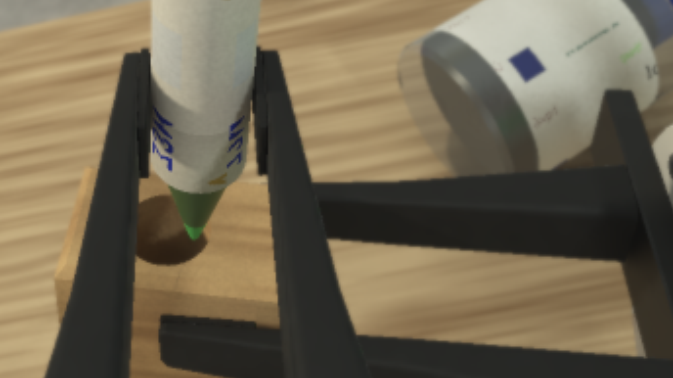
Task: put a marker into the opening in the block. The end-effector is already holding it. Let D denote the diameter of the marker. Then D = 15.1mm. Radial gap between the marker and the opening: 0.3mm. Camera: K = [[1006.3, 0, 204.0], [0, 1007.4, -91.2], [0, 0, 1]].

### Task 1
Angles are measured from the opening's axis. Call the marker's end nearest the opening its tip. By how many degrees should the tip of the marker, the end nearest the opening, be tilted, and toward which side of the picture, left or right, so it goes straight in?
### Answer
2° to the right
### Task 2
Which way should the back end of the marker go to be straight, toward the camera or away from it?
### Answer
Away from the camera, by 2°.
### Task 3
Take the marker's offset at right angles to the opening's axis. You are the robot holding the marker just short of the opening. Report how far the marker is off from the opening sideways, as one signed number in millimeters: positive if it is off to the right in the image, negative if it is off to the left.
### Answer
+5 mm
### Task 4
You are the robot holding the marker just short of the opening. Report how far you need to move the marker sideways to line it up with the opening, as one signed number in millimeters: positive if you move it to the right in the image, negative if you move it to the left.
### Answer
-5 mm
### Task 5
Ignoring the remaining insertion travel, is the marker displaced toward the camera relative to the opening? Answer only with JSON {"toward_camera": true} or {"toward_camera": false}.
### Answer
{"toward_camera": true}
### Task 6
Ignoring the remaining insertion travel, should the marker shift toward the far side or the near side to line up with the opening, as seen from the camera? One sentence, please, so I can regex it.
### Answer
It should shift toward the far side.
